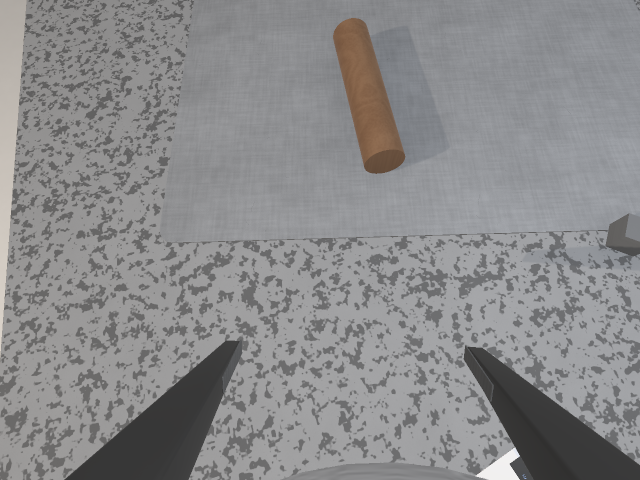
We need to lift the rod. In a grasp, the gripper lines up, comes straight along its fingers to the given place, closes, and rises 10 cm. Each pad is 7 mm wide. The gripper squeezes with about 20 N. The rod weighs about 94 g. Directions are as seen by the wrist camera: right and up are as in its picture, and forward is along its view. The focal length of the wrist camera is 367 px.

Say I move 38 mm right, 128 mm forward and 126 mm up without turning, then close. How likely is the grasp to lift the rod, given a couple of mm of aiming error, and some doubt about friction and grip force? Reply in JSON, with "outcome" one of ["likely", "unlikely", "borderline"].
{"outcome": "unlikely"}

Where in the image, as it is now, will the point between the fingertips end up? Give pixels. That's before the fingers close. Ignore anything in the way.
[385, 143]

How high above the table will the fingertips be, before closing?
45 mm

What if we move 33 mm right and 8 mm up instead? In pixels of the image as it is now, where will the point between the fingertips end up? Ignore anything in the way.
[425, 332]

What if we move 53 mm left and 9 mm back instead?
[228, 356]

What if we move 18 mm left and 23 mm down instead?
[312, 401]

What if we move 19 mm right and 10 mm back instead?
[400, 356]

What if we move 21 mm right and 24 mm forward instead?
[389, 335]

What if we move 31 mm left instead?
[283, 349]

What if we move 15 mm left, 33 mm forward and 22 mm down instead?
[318, 371]

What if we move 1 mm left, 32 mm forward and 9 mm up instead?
[344, 314]
